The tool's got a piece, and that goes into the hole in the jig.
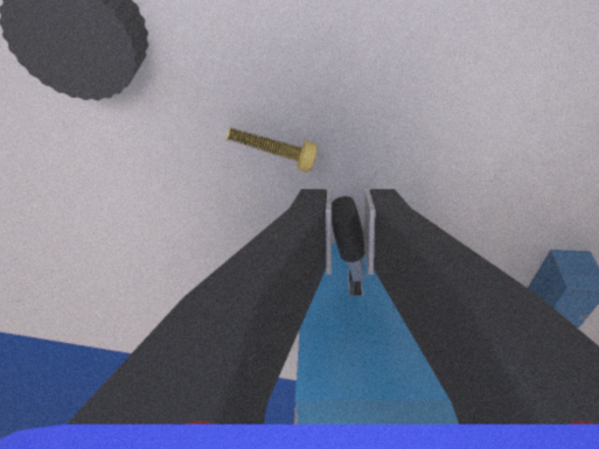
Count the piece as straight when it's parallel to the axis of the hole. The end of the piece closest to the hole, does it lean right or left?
It leans right.
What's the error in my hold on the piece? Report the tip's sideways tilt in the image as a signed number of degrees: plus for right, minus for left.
13°
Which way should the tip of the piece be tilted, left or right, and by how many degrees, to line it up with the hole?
Left, 13 degrees
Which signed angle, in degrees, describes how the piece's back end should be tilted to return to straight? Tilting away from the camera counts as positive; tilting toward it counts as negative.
-3°
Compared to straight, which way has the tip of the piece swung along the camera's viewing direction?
Toward the camera
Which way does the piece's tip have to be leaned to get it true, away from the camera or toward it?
Away
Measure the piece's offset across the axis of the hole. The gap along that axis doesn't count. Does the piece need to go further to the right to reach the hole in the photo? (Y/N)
N
